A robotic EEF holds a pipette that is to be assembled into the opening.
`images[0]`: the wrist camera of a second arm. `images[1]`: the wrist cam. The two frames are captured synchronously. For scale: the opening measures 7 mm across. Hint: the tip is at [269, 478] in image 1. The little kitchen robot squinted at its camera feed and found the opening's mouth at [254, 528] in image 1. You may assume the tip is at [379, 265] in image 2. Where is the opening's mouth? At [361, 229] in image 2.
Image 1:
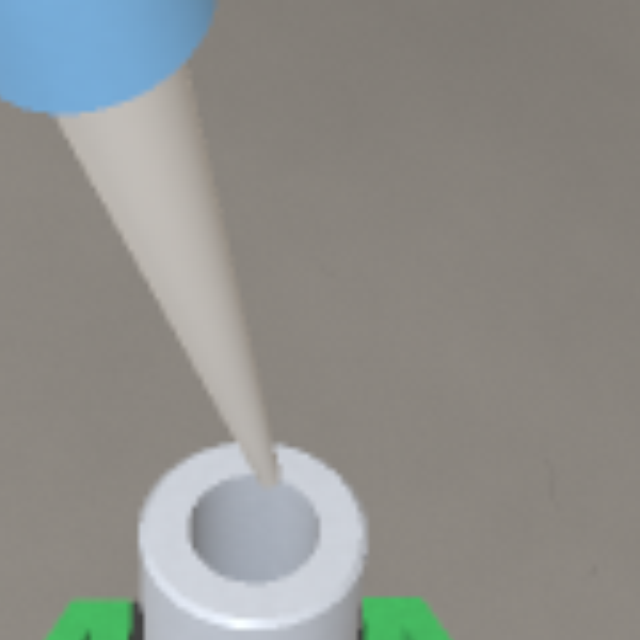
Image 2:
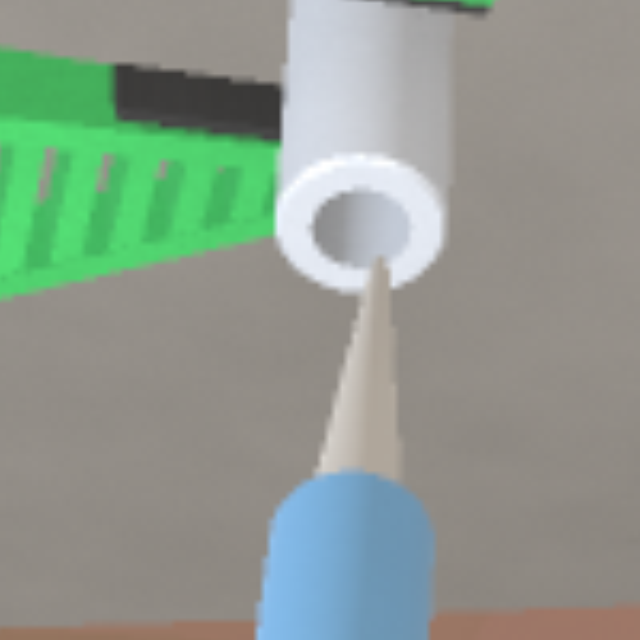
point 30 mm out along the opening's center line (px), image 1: [269, 100]
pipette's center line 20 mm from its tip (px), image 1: [179, 243]
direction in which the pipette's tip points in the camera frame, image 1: [0.20, 0.40, 0.89]
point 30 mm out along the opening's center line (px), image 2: [346, 551]
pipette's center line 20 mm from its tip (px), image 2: [364, 415]
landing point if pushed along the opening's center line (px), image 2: [380, 243]
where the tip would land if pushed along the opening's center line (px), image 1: [268, 503]

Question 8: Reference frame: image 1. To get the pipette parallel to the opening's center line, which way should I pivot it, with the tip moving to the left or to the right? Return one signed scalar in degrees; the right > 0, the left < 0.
-13

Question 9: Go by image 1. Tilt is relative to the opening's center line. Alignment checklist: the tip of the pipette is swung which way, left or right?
right

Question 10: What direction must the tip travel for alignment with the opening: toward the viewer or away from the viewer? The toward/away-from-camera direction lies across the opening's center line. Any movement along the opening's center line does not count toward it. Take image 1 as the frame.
toward

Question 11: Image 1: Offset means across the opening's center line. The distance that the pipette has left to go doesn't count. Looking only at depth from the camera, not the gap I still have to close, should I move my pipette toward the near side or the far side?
Toward the near side.

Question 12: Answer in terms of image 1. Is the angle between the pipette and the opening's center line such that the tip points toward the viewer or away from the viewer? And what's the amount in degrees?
5 deg away

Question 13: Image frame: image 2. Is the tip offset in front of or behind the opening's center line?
behind

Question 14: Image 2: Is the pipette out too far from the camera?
Yes

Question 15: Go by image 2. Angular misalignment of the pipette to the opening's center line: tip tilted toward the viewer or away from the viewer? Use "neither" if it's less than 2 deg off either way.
away
